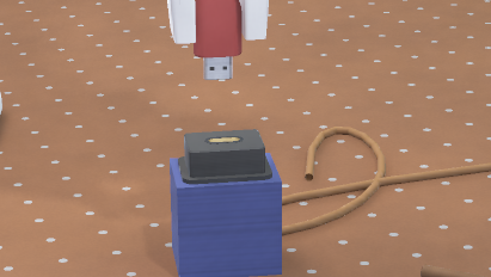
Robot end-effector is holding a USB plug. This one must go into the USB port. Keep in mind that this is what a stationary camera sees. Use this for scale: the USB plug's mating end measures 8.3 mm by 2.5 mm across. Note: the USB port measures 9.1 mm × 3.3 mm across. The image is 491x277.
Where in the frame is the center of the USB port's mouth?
[224, 139]

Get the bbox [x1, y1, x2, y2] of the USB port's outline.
[208, 137, 239, 142]

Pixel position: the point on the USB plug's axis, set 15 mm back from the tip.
[217, 26]

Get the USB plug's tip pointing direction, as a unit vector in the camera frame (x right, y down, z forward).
[0.03, 0.93, 0.38]

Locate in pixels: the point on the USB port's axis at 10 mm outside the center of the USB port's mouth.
[223, 107]

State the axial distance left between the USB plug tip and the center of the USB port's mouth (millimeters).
18.9

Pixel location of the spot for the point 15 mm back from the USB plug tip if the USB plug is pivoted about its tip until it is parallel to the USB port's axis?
[217, 27]

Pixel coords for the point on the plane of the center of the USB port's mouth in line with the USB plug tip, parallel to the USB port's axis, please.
[219, 141]

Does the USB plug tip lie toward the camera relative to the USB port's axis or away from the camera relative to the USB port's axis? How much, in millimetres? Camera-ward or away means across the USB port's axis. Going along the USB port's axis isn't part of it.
1.2 mm toward

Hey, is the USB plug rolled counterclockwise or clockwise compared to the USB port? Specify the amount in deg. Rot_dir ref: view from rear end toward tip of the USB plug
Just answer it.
0.0°

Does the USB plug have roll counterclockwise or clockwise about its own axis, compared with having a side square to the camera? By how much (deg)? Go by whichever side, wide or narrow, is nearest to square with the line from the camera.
6.3° counterclockwise

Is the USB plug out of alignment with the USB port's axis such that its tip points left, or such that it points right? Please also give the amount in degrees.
0.1° left

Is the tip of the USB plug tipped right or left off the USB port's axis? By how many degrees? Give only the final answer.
0.1° left

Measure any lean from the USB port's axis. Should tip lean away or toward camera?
away
